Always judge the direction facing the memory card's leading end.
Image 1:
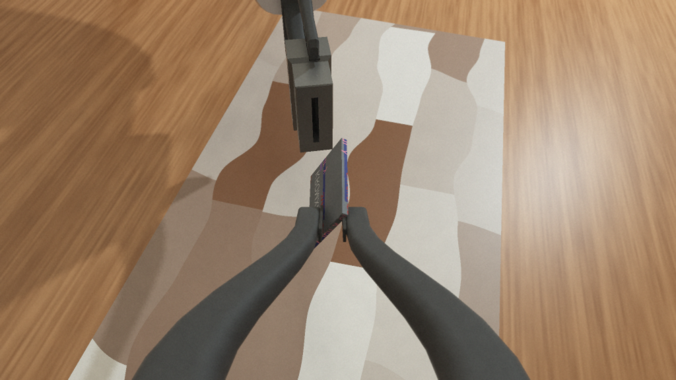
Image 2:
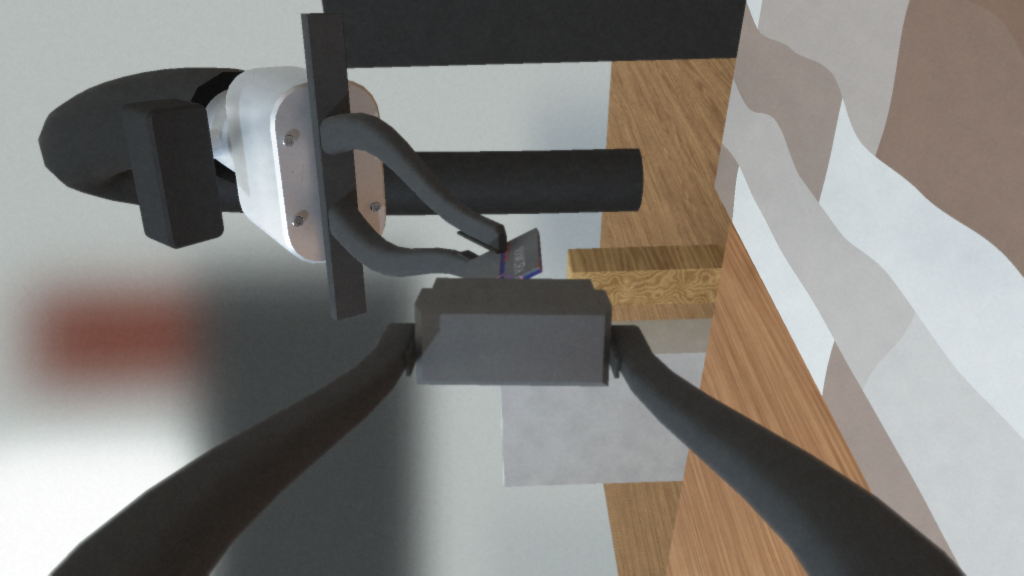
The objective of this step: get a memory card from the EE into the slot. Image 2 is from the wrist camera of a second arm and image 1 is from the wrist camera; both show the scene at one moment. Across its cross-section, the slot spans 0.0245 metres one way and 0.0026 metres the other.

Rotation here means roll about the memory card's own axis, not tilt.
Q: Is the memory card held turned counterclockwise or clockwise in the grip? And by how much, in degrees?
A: counterclockwise, 28 degrees
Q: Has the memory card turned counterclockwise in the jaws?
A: yes
